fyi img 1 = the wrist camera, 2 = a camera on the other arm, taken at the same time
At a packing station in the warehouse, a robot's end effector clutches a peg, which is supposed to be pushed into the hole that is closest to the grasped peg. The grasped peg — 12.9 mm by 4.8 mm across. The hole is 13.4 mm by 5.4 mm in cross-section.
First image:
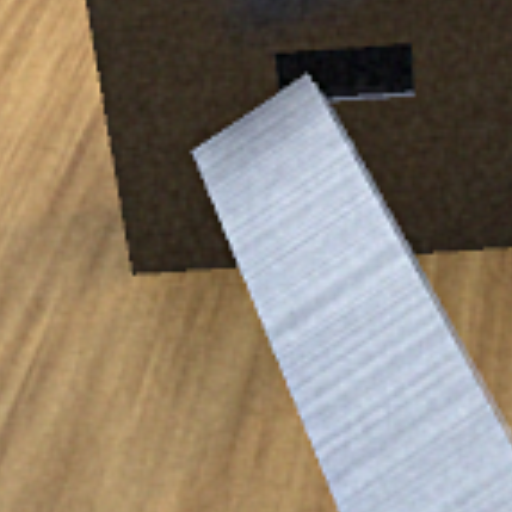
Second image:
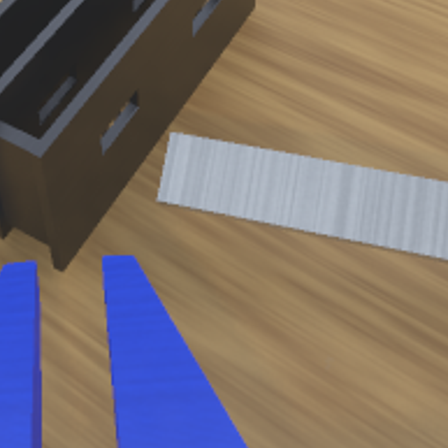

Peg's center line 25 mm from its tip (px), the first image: (329, 267)
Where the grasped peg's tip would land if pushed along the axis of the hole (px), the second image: (101, 138)
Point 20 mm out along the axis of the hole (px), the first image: (335, 177)
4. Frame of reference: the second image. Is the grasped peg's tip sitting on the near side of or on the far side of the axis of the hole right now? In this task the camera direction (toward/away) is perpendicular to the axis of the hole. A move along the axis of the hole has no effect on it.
Near side
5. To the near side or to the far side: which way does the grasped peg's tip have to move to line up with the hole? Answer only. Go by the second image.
Far side
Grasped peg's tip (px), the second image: (165, 168)
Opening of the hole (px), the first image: (343, 74)
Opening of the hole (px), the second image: (120, 121)
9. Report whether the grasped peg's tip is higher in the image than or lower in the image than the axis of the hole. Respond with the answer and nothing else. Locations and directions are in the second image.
Lower
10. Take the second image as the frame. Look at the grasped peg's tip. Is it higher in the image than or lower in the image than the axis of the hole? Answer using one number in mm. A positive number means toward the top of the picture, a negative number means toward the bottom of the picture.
-4.6
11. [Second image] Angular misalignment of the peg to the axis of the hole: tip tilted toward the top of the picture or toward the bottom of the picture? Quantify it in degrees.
14° down
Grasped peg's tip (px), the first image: (263, 130)
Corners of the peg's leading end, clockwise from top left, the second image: (170, 131), (173, 137), (160, 204), (156, 200)
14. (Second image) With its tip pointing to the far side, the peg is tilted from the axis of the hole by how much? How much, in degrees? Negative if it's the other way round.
-9
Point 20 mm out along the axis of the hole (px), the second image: (211, 162)
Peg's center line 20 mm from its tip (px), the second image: (274, 189)
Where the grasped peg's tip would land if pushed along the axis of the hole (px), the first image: (273, 60)
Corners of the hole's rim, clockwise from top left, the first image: (273, 55), (408, 45), (413, 93), (279, 102)
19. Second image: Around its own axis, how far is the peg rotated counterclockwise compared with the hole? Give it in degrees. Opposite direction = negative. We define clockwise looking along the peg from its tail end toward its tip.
25
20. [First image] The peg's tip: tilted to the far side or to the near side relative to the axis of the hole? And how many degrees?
3° to the far side
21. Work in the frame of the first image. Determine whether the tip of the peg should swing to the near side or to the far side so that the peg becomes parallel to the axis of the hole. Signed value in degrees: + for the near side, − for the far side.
3
